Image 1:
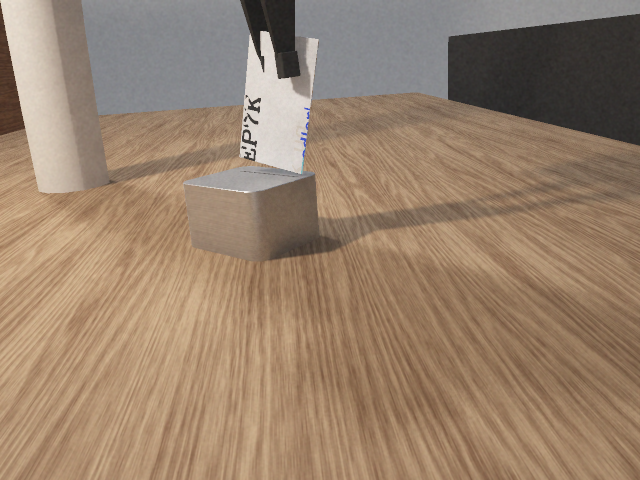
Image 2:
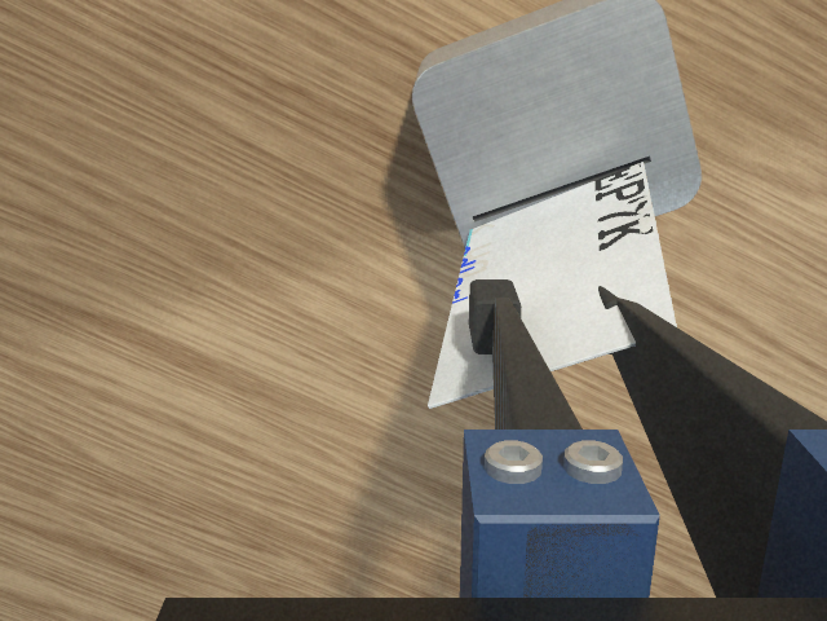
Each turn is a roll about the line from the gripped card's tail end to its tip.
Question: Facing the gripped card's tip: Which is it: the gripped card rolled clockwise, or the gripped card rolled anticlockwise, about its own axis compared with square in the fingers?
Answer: Clockwise
